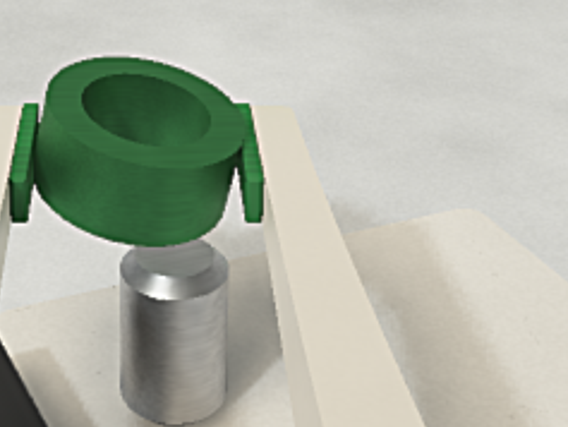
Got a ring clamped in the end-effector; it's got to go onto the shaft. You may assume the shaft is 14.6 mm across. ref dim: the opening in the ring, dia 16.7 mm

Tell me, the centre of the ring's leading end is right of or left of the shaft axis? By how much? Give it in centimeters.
Left, 0.6 cm
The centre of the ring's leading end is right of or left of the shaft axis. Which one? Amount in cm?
Left, 0.6 cm
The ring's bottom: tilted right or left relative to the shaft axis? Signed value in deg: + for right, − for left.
-11
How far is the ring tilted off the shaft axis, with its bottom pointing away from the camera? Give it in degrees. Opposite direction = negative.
5
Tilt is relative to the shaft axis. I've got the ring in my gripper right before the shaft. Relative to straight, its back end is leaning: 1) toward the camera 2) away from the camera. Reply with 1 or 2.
1
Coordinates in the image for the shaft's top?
(174,254)
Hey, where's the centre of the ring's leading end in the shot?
(128,184)
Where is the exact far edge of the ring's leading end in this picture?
(132,132)
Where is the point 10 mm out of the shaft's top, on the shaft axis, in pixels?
(175,187)
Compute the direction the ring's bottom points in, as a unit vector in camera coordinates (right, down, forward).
[-0.19, 0.90, 0.40]
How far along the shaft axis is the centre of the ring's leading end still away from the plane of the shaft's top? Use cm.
1.0 cm
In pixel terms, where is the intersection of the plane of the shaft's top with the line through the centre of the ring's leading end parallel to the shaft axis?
(128,254)
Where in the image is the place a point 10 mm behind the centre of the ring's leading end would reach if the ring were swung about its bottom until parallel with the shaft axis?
(128,115)
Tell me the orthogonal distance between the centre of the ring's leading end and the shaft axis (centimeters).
0.6 cm
